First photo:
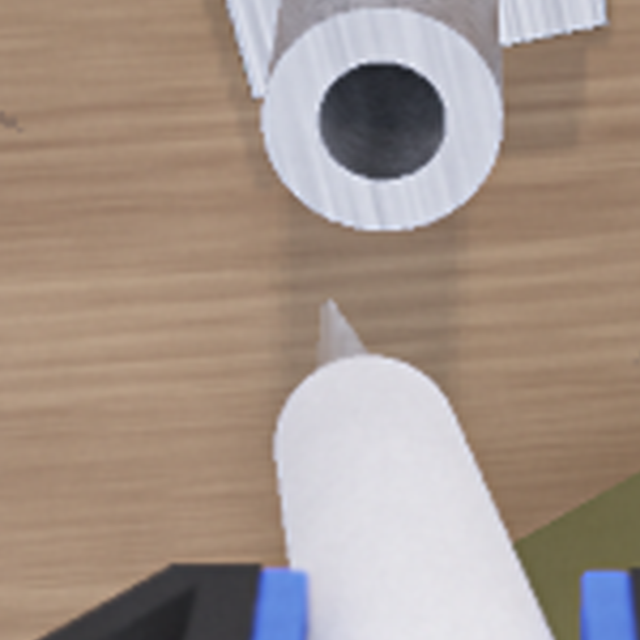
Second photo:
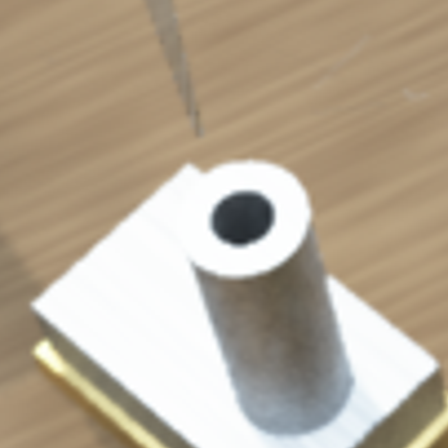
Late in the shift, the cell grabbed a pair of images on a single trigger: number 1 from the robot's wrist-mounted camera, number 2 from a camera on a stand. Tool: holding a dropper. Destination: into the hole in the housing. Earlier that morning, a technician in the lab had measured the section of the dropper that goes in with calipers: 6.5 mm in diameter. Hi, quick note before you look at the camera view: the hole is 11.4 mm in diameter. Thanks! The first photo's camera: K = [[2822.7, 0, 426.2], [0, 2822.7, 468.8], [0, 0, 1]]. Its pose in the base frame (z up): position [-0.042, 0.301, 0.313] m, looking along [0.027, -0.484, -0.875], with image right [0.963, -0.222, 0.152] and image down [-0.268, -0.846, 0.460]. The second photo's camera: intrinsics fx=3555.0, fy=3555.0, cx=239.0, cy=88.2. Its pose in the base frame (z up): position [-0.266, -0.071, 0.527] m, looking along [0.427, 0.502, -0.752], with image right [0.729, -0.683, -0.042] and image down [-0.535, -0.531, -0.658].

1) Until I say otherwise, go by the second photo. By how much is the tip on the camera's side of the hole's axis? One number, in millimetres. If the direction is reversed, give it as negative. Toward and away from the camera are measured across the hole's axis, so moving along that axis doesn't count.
3.8
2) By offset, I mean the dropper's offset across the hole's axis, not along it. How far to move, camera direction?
3.8 mm away from the camera.
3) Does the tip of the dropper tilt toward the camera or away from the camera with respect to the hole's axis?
toward
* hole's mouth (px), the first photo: (382, 121)
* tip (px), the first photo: (328, 309)
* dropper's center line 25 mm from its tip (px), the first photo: (345, 368)
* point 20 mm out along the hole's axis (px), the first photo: (376, 216)
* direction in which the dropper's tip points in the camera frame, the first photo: [-0.08, -0.22, 0.97]
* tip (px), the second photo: (200, 135)
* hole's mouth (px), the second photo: (242, 218)
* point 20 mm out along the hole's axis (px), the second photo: (221, 150)
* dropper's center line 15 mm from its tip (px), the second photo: (177, 60)
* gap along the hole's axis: 31.2 mm
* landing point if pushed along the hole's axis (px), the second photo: (233, 241)
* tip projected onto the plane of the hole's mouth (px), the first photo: (343, 152)
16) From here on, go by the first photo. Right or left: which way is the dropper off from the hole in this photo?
It's off to the left.
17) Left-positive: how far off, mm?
3.2 mm
